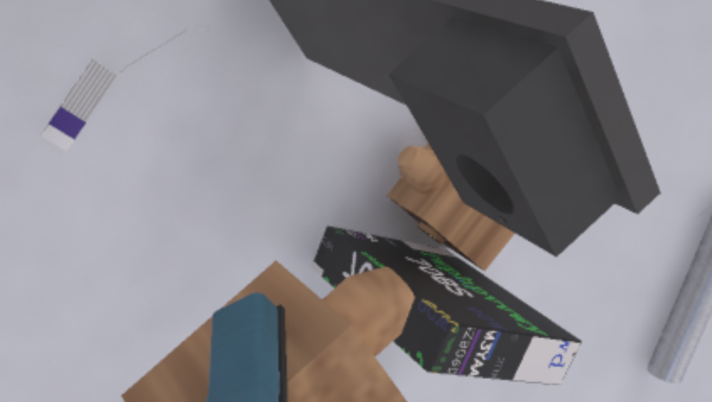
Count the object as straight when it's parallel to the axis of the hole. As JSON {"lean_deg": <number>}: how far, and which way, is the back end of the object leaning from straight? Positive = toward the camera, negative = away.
{"lean_deg": 2.8}

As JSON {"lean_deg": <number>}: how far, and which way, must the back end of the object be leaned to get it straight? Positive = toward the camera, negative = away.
{"lean_deg": -2.8}

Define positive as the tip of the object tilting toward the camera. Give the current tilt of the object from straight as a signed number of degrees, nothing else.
-2.8

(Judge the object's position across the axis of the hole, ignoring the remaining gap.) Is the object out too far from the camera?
No

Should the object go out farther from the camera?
Yes

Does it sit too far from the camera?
No.

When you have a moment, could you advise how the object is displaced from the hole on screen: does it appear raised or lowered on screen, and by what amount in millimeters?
Lowered, 2.8 mm
